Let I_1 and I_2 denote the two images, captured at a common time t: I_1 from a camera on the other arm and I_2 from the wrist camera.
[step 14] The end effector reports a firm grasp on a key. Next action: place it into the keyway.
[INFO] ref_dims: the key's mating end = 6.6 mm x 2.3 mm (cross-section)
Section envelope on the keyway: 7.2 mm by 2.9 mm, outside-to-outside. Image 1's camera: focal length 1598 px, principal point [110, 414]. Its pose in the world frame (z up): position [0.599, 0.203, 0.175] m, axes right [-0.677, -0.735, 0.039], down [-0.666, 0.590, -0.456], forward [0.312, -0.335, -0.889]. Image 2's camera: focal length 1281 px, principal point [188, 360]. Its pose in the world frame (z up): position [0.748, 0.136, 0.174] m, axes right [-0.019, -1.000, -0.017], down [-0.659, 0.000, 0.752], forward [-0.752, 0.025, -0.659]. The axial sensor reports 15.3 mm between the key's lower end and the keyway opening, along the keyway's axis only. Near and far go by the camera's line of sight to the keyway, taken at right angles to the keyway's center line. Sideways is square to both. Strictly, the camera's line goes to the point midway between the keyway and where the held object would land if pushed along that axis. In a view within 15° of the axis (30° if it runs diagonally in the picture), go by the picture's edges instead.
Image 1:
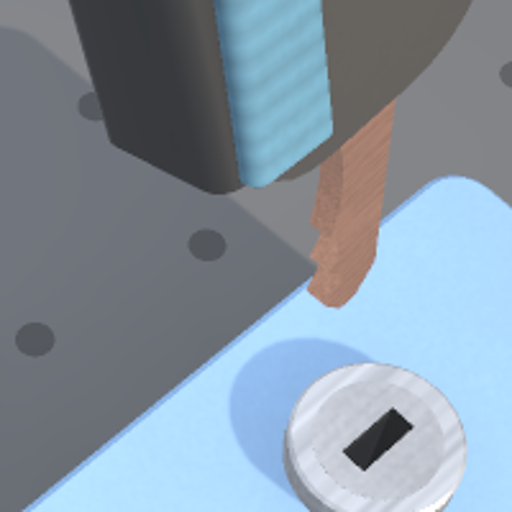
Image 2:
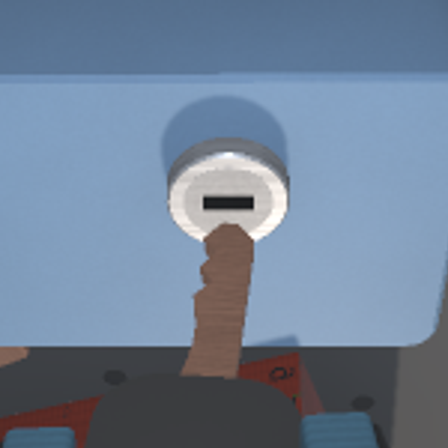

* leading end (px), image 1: [337, 293]
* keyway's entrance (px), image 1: [378, 439]
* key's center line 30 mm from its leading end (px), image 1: [356, 84]
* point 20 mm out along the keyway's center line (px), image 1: [422, 334]
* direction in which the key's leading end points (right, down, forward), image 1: [0.08, 0.43, 0.90]
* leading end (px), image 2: [230, 230]
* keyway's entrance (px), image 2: [228, 202]
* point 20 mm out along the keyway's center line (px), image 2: [228, 306]
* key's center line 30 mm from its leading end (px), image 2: [202, 403]
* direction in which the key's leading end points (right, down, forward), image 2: [0.13, -0.70, 0.70]
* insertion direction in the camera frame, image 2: [0.02, -0.75, 0.66]
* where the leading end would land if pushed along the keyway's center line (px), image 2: [229, 152]
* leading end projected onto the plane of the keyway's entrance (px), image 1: [311, 376]

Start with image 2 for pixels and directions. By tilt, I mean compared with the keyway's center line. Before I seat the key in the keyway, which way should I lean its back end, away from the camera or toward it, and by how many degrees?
Away from the camera, by 4 degrees.

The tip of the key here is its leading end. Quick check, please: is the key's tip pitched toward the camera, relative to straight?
No

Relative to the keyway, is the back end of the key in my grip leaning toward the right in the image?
No

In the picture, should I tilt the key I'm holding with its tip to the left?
Yes

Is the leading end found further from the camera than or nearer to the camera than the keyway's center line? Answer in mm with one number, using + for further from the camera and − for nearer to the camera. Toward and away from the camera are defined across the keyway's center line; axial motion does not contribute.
-9

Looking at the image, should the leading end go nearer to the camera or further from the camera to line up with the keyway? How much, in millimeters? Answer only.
further, 9 mm

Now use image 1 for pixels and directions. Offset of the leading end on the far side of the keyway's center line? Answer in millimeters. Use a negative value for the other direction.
+4

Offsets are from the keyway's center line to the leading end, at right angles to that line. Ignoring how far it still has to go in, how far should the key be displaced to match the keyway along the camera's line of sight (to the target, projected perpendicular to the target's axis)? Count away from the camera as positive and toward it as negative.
-4 mm
